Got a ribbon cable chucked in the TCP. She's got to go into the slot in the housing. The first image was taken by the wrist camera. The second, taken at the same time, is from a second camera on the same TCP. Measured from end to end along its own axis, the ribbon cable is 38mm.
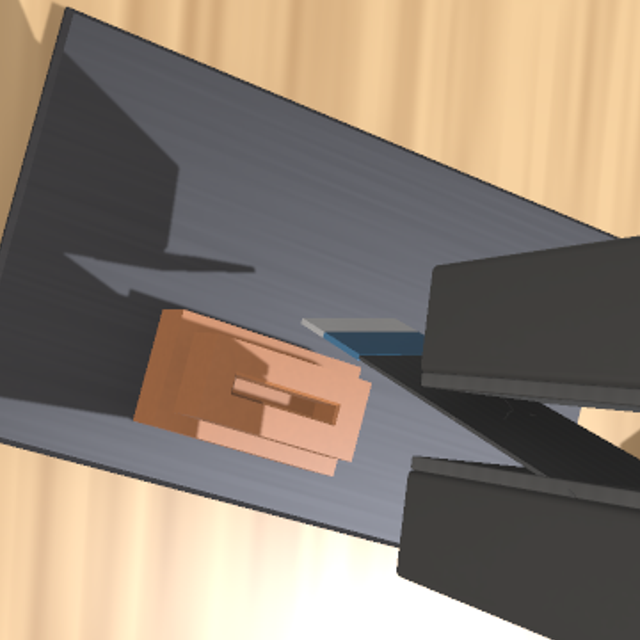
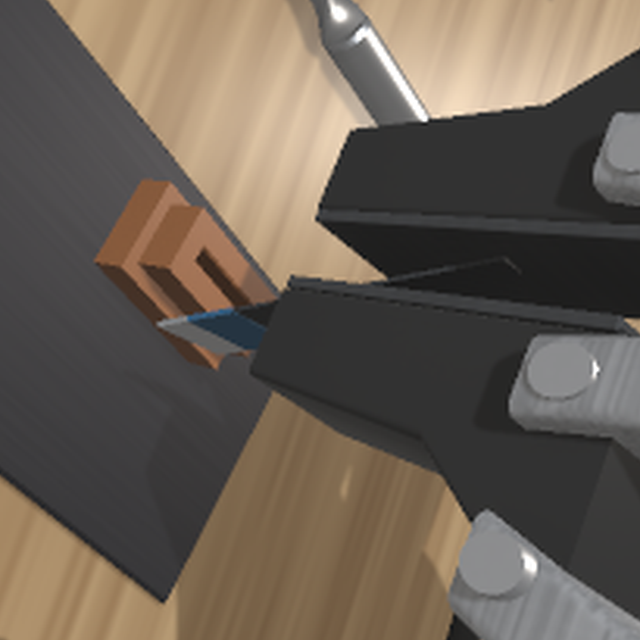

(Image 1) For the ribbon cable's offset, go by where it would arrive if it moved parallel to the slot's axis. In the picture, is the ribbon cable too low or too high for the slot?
It's too high in the picture.
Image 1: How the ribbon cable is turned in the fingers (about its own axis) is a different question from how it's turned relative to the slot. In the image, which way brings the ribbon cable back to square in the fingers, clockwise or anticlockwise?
clockwise
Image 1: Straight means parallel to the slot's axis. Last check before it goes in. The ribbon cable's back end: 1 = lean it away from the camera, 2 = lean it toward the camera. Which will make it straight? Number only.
2
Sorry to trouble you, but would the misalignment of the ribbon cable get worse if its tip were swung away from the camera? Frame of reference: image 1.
No
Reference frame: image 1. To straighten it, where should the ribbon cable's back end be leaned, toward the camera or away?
It should be leaned toward the camera.
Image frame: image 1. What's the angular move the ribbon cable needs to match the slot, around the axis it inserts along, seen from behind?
16 degrees clockwise
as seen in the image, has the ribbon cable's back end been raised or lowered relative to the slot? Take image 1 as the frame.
it's been lowered.
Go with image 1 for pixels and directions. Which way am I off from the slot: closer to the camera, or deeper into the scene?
Deeper into the scene.
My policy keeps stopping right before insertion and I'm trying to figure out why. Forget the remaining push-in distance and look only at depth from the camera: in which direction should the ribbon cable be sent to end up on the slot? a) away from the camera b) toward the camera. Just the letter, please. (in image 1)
b
